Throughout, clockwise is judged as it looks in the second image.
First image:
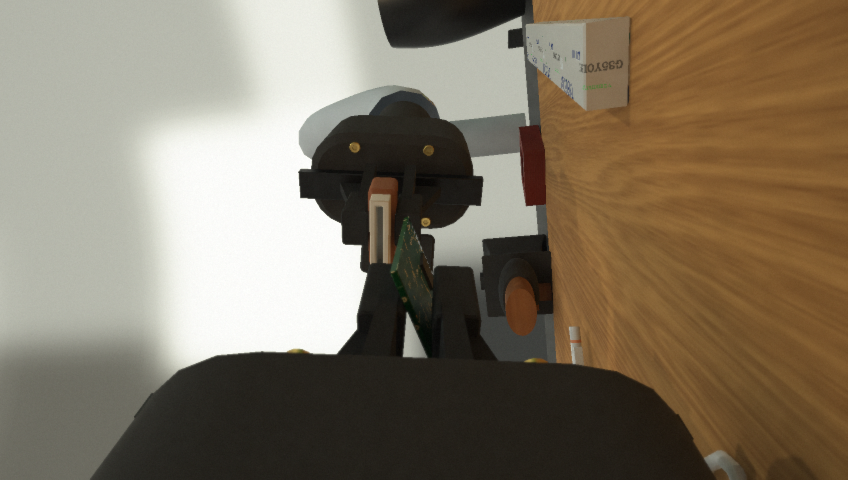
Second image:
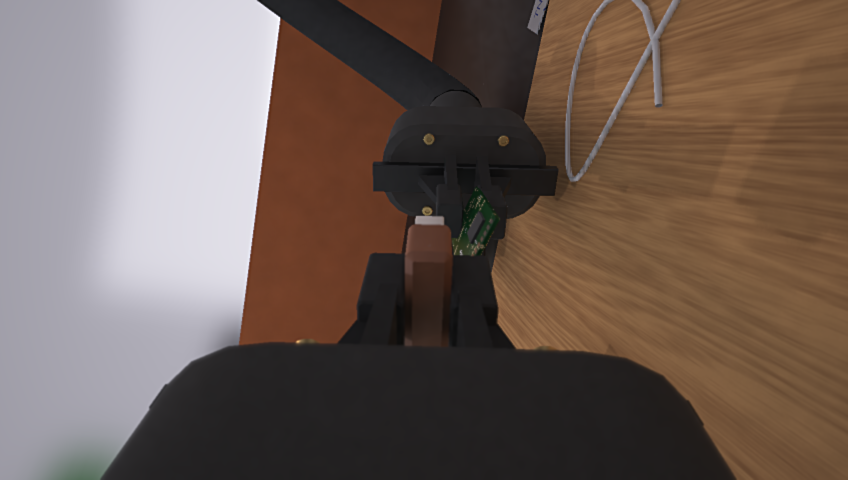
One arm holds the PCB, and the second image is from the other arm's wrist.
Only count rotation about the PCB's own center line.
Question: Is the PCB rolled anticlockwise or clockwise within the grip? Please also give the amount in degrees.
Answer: 24° clockwise
